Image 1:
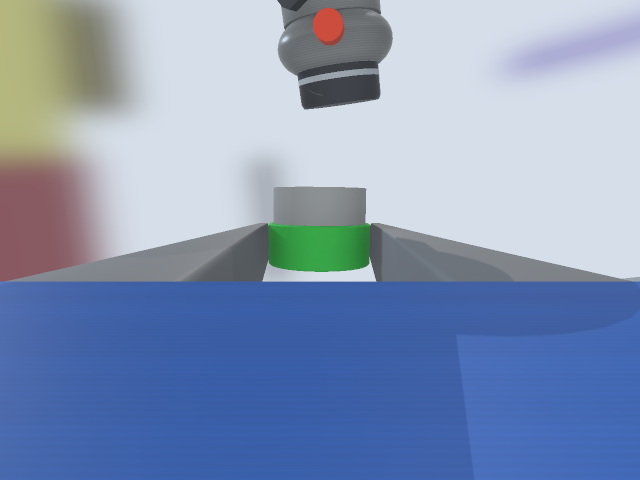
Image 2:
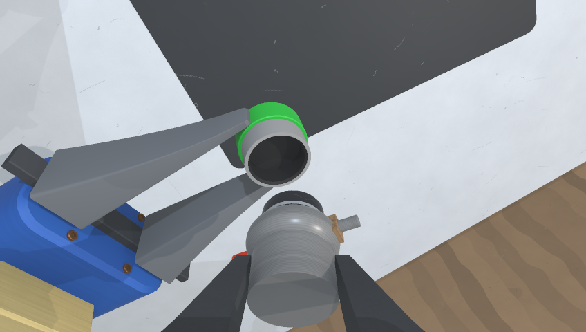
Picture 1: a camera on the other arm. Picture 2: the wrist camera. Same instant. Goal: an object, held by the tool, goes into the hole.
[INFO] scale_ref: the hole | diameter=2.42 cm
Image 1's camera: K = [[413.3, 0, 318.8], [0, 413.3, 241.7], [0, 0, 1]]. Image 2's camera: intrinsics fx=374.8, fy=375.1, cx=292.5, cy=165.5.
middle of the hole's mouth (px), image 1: (319, 188)
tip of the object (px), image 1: (341, 104)
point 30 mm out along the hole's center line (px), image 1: (320, 90)
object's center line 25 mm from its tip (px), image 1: (331, 12)
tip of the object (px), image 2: (292, 212)
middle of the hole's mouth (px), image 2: (278, 161)
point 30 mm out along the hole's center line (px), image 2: (294, 208)
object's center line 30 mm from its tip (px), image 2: (292, 276)
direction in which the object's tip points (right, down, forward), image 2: [0.00, -0.58, 0.81]
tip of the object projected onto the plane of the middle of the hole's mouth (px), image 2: (280, 173)
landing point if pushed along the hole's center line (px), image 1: (340, 188)
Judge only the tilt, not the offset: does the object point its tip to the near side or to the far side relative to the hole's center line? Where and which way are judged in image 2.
far side
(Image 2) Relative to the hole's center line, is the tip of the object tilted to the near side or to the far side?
far side
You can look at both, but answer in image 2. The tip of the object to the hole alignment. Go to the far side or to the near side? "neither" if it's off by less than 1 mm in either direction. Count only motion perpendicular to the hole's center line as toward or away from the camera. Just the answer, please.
near side
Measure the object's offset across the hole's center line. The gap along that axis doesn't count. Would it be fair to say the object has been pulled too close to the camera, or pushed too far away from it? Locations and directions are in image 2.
pushed
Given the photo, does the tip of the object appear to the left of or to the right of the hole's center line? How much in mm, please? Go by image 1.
right, 6.3 mm
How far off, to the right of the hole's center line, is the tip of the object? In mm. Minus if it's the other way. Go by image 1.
+6.3
